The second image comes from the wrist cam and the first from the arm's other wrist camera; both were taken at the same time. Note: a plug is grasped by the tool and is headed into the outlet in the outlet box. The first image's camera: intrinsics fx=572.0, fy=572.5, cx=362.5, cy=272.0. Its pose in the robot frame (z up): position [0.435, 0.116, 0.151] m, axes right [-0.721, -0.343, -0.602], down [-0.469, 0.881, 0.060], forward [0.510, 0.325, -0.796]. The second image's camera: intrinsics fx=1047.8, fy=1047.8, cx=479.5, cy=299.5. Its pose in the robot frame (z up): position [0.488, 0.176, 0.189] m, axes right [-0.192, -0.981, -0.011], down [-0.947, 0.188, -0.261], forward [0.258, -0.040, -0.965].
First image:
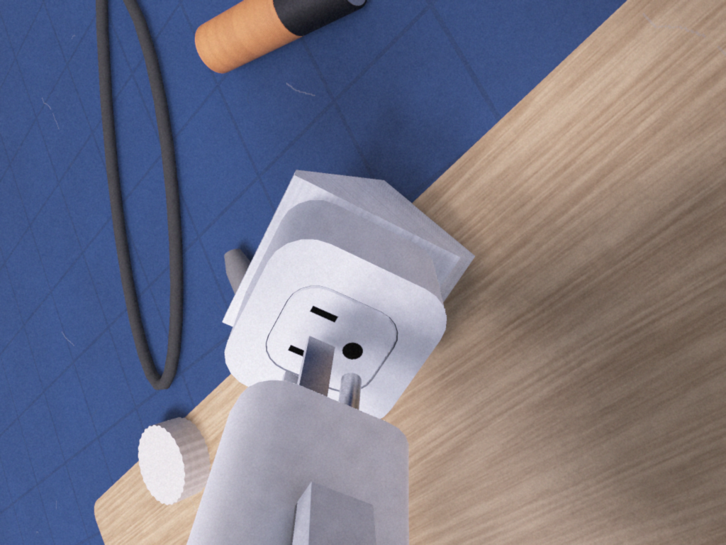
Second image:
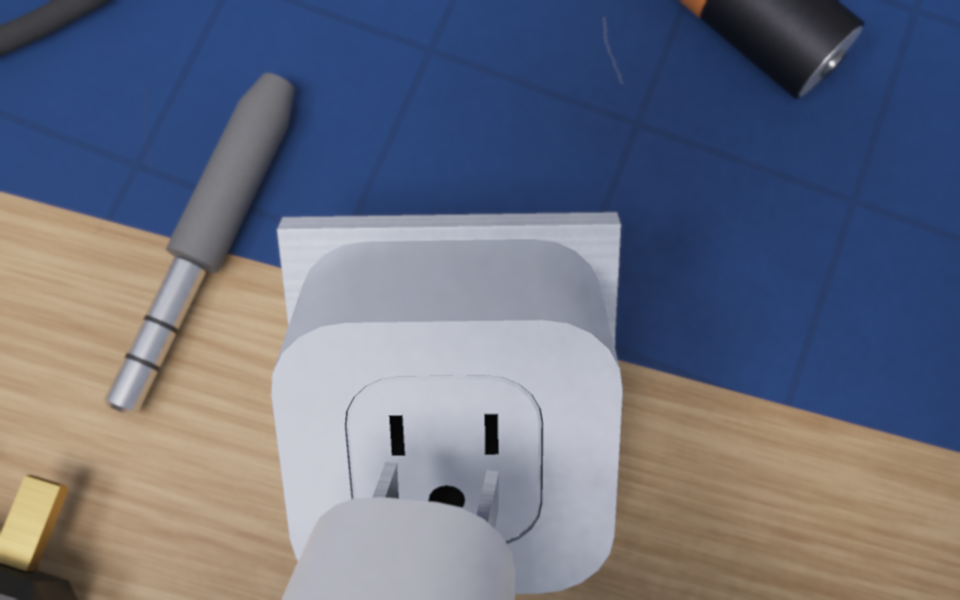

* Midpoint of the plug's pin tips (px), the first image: (328, 368)
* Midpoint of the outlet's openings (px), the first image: (331, 341)
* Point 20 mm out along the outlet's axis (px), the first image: (326, 395)
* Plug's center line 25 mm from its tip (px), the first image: (314, 461)
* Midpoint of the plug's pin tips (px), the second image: (443, 516)
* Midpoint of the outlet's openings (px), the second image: (445, 465)
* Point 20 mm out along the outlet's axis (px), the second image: (440, 567)
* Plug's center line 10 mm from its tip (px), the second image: (428, 571)
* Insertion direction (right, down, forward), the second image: [0.00, -0.47, 0.88]
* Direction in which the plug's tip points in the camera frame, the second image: [0.14, -0.47, 0.87]
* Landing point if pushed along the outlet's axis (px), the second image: (445, 465)
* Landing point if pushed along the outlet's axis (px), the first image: (331, 341)
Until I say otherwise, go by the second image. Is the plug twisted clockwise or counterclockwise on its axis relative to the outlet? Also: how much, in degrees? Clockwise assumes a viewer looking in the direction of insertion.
Clockwise, 1 degree
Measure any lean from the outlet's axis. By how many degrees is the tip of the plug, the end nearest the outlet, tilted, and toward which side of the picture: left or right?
8° to the right
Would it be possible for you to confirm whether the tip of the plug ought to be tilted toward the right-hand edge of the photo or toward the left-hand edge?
It ought to be tilted toward the left-hand edge.
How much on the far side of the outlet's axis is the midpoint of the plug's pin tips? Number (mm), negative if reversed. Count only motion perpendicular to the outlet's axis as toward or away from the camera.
-0.1
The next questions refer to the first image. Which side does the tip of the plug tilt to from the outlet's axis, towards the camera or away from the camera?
Towards
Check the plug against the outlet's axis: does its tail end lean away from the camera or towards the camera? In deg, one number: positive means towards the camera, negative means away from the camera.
-8
